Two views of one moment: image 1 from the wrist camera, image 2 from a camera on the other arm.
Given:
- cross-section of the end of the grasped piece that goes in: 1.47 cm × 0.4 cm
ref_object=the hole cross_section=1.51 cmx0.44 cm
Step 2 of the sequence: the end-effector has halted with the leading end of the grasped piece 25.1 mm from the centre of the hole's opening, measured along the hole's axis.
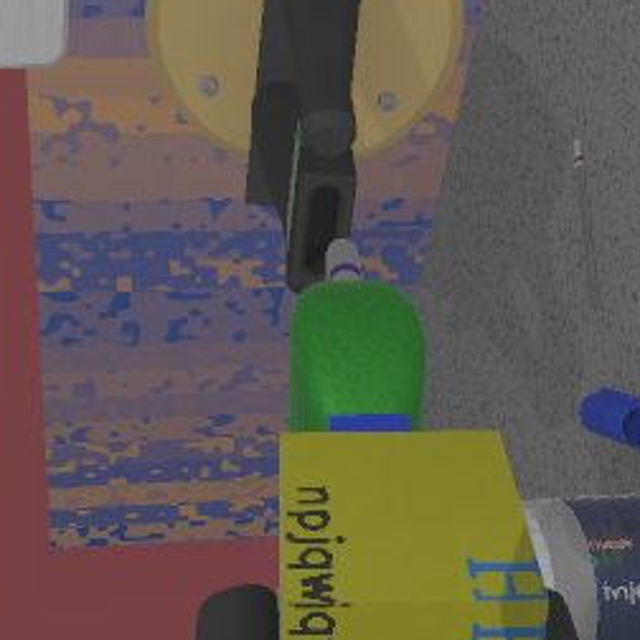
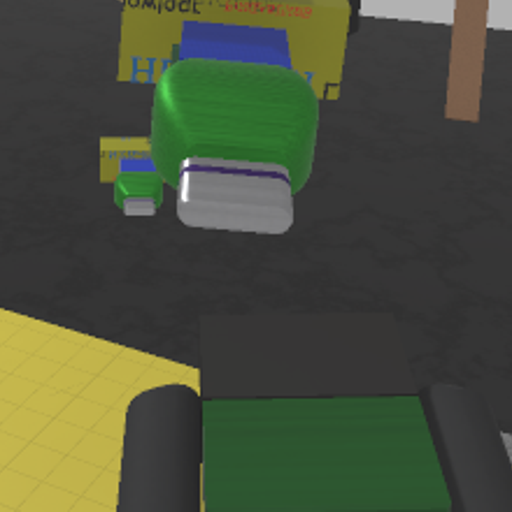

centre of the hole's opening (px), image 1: [322, 233]
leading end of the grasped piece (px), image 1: [340, 285]
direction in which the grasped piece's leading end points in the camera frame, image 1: [-0.04, -0.39, 0.92]
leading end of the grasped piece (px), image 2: [235, 217]
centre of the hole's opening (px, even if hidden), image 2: [294, 346]
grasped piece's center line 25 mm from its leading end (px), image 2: [233, 124]
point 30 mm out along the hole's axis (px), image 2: [269, 190]
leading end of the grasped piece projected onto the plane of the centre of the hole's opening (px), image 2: [248, 354]
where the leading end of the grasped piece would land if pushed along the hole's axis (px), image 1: [331, 206]

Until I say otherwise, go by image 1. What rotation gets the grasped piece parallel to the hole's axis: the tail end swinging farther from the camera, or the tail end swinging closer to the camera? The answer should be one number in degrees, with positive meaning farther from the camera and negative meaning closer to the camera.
-3

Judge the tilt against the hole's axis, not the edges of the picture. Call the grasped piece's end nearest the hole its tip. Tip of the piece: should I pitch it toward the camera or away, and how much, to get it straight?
Away, 3°

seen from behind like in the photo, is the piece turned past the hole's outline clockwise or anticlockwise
anticlockwise

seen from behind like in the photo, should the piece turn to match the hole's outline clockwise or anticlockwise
clockwise

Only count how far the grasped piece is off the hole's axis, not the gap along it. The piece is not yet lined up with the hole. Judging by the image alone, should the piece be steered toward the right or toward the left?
Toward the left

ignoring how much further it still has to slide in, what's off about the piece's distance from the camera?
it's too close

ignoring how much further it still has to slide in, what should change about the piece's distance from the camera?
make it farther

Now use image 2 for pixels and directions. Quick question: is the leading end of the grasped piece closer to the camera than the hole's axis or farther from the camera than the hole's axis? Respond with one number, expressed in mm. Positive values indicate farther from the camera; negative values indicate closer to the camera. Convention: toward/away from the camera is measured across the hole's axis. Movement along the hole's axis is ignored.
0.2
